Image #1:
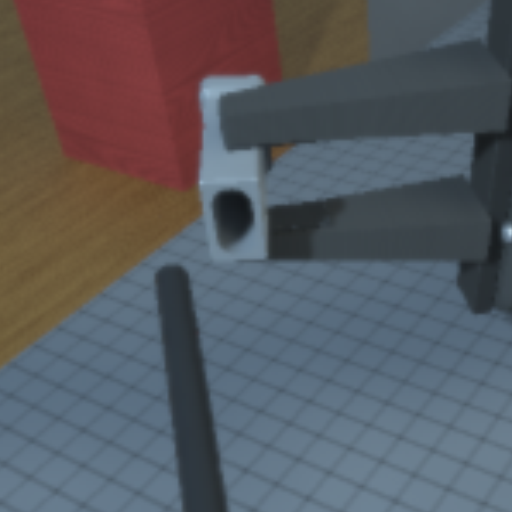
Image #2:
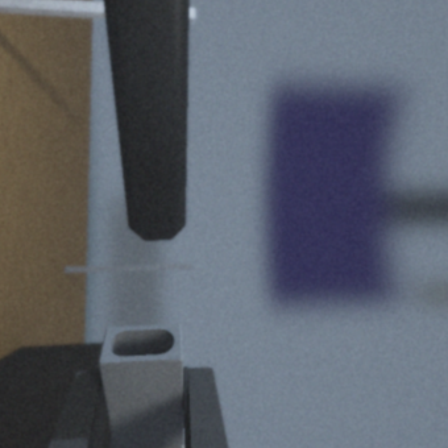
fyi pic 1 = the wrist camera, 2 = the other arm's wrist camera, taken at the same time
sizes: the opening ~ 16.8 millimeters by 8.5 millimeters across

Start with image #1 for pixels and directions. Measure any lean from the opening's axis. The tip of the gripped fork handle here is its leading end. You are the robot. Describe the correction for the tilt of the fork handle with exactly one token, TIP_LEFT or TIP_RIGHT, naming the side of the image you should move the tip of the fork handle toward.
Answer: TIP_RIGHT
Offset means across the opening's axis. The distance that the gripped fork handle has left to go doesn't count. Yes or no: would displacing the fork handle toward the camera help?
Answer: No
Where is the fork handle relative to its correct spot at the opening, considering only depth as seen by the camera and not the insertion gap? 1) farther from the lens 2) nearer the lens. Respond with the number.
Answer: 2
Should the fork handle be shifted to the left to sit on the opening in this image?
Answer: No
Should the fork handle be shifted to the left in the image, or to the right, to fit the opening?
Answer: It should be shifted to the right.
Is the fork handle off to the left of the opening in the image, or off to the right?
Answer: It's off to the left.
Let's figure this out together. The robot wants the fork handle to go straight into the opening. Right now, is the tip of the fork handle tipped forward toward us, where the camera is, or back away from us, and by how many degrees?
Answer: Back away from us, 2.5 degrees.
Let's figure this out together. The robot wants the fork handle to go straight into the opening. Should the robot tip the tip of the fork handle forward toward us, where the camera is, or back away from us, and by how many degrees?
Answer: Forward toward us, 2.5 degrees.
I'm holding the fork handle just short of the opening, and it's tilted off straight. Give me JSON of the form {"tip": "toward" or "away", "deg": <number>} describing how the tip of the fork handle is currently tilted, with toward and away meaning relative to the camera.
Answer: {"tip": "away", "deg": 2.5}
